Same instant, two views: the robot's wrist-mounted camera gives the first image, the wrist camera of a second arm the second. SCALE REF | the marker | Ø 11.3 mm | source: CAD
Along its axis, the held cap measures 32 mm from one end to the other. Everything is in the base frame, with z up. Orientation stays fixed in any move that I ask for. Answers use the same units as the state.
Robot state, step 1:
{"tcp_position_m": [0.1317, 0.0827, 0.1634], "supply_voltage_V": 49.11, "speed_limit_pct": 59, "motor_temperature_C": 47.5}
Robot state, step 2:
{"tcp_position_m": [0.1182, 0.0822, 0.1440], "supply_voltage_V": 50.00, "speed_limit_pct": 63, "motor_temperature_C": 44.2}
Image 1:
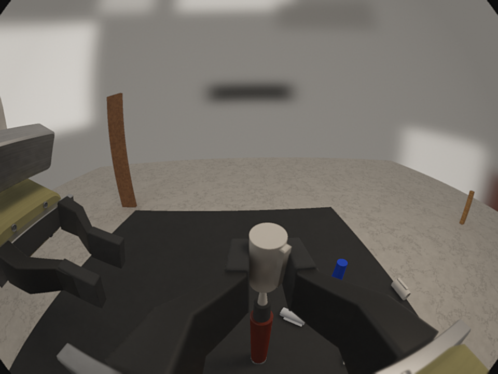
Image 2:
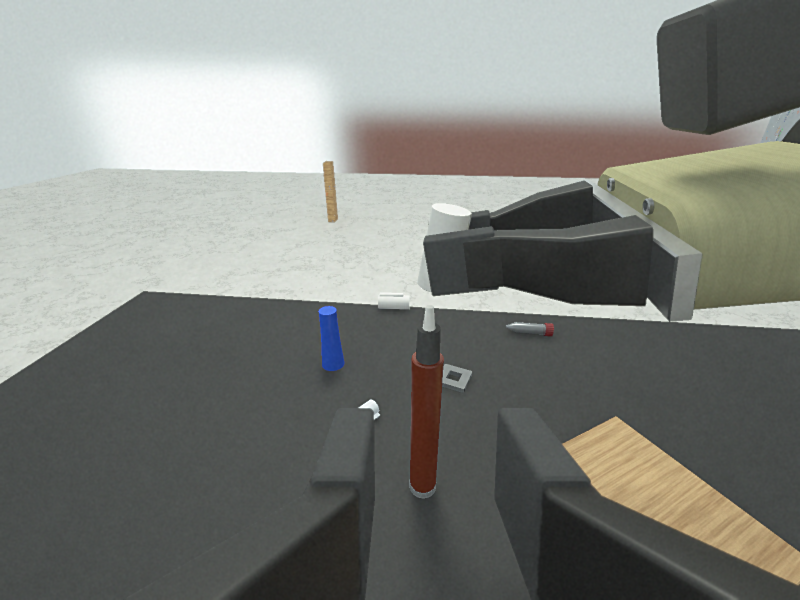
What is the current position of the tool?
[0.1182, 0.0822, 0.1440]
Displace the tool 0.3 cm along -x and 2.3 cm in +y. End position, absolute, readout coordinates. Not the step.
[0.1152, 0.1052, 0.1440]
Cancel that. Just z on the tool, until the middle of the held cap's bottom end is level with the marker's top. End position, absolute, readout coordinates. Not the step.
[0.1182, 0.0822, 0.1337]
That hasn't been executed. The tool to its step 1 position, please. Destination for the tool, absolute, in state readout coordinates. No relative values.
[0.1317, 0.0827, 0.1634]
